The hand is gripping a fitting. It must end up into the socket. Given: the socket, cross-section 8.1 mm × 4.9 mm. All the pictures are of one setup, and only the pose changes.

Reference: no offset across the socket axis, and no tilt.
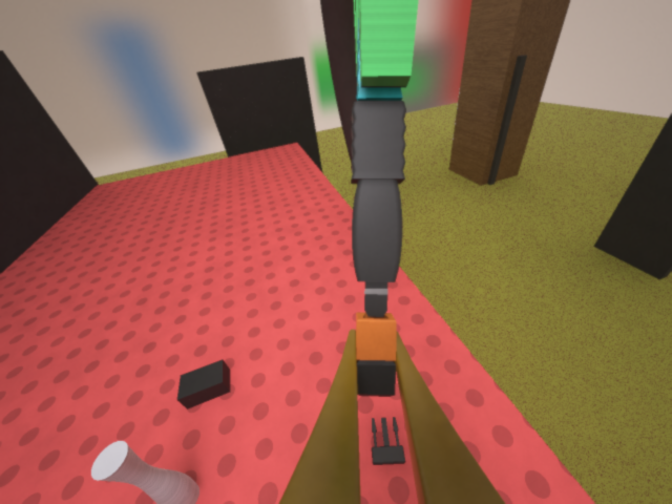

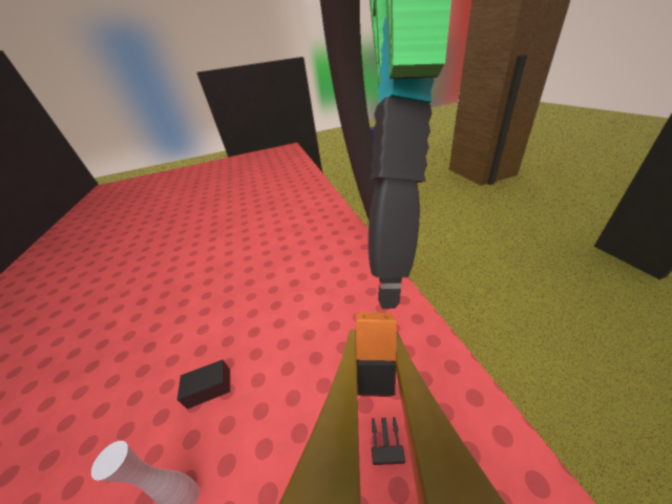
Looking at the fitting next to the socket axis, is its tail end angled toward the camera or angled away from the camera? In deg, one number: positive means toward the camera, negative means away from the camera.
4.9
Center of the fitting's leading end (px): (387, 307)
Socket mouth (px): (375, 316)

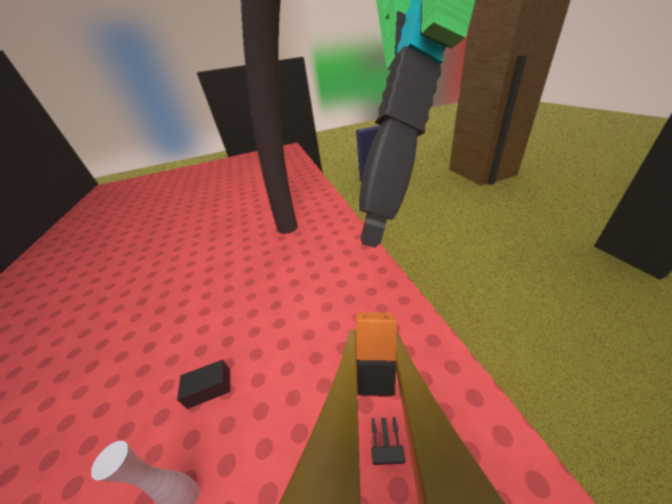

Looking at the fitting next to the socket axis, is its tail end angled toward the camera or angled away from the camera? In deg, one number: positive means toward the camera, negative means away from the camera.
-2.1
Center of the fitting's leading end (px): (367, 246)
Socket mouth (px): (375, 316)
